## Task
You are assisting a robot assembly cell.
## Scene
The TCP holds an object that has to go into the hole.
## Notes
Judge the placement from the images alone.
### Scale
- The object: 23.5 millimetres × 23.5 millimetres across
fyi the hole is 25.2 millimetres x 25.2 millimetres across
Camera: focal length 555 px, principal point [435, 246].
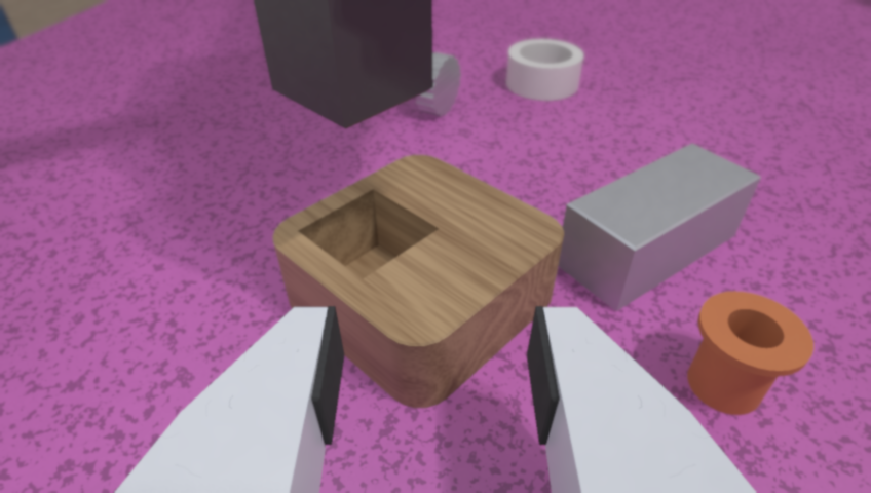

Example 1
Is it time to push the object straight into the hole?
Yes. It's lined up and straight, so guide it straight in.
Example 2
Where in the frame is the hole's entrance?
[368, 229]
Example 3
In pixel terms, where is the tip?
[353, 93]
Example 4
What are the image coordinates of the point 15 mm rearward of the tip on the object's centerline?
[345, 19]
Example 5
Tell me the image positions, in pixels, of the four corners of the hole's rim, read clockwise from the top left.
[297, 230], [373, 188], [439, 228], [362, 279]
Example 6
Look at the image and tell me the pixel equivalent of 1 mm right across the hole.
4.0
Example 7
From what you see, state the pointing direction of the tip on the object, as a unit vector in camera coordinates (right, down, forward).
[0.01, 0.76, 0.65]
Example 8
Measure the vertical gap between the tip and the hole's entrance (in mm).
36.3 mm
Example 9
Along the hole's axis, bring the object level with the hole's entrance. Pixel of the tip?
[368, 229]
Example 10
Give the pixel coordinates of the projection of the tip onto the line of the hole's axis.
[353, 93]
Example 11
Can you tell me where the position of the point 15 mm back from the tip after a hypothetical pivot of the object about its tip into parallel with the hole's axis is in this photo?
[345, 19]
